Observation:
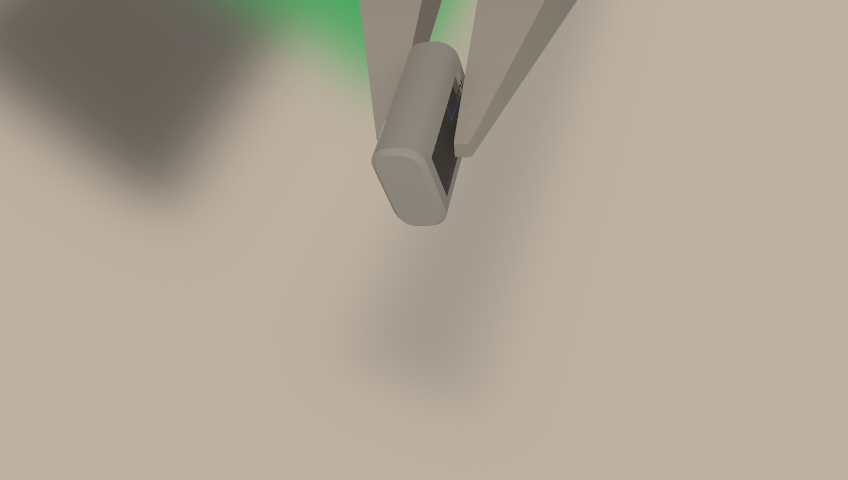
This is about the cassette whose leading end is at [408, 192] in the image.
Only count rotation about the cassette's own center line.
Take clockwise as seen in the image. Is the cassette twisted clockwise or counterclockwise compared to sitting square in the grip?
counterclockwise
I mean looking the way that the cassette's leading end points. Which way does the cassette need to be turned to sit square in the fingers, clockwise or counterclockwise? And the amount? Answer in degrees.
12° counterclockwise
